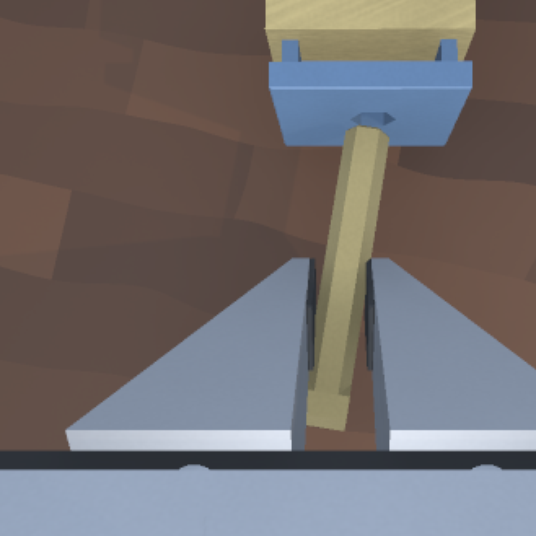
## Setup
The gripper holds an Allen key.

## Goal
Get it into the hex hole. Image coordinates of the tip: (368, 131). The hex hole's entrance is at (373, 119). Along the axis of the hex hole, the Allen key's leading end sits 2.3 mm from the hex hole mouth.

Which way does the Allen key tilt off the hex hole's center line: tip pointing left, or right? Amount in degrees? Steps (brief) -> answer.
Tip at (368, 131)
50 mm back along its center line: (328, 378)
If it were straight, that would be at (369, 381)
The difference has a component of 40.2 px left
At about 5.17 px/mm, that's 40.2 / 5.17 = 7.8 mm
Its back end leans asin(7.8 / 50) = 9° that way, so its tip points right
So: right, 9 deg
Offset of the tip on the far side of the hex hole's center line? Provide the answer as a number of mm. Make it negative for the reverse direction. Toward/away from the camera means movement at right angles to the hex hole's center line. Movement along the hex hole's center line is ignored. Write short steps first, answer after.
Tip at (368, 131), hex hole at (373, 119)
Gap along the axis ≈ 2.3 mm
Pushed straight in, it lands at (367, 120)
Its miss has a component of 1.4 px away from the camera
Scale that way ≈ 1.68 px/mm
Offset = 1.4 / 1.68 = 0.8 mm
So: 0.8
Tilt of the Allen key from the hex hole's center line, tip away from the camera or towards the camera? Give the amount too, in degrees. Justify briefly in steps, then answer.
If it were straight, the Allen key would be seen about 72° from end-on
It's seen about 71° from end-on
Its back end leans 72 - 71 = 1° towards the camera, so its tip points away from the camera
So: away, 1 deg
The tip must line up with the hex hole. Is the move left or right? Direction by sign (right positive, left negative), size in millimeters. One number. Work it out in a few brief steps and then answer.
Tip at (368, 131), hex hole at (373, 119)
Gap along the axis ≈ 2.3 mm
Pushed straight in, it lands at (367, 120)
Its miss has a component of 5.1 px left
Scale that way ≈ 4.95 px/mm
Offset = 5.1 / 4.95 = 1.0 mm
So: 1.0
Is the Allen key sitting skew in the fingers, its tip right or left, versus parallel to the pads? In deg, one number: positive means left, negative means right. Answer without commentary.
-9
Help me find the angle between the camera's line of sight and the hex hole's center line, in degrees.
71 deg
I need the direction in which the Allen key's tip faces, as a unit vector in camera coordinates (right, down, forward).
[0.16, -0.98, 0.13]
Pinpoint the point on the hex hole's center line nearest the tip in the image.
(373, 130)
